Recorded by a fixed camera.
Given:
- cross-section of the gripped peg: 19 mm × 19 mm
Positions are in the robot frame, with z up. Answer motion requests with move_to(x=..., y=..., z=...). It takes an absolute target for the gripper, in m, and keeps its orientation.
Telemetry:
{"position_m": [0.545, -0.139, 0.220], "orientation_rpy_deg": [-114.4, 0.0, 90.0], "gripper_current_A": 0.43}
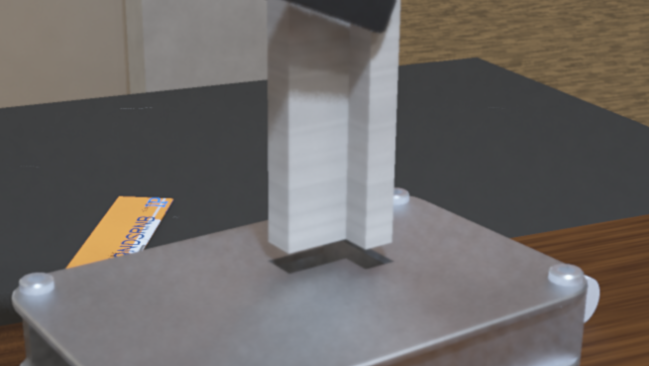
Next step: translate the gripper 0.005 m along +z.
move_to(x=0.545, y=-0.139, z=0.225)
